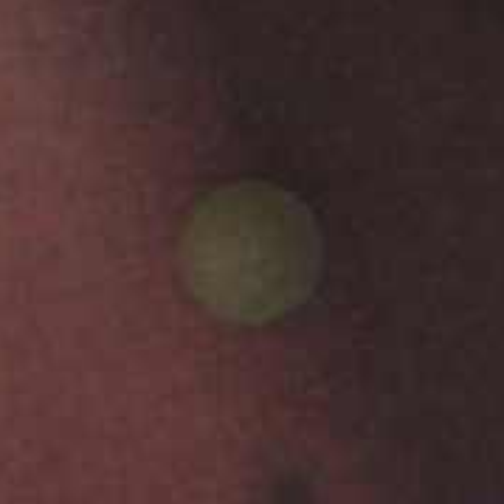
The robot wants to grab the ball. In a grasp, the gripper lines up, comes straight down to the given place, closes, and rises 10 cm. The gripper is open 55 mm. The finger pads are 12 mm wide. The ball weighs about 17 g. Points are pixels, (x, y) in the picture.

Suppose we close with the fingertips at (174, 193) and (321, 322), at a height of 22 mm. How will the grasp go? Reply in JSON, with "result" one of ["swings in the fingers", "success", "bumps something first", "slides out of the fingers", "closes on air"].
{"result": "success"}
